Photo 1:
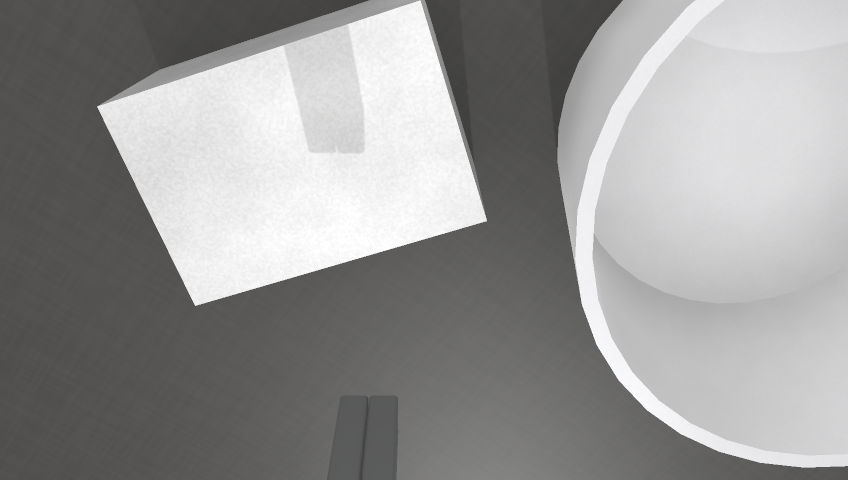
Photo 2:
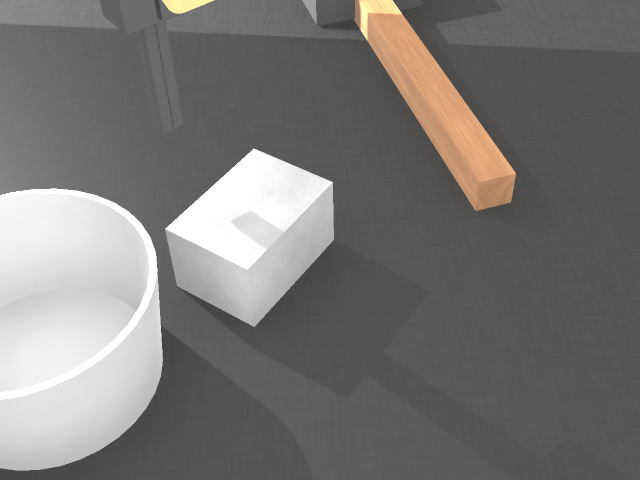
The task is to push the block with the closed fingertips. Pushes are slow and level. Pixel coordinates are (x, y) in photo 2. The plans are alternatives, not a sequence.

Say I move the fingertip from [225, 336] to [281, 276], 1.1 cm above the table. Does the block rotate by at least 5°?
Yes.

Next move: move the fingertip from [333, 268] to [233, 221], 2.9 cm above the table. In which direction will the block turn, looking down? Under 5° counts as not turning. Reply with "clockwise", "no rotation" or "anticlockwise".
clockwise

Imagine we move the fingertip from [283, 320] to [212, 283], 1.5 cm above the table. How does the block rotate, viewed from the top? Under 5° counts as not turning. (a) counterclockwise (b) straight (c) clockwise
c

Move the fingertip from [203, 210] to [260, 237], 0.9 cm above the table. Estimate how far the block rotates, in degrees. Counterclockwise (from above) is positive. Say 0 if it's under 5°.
-23
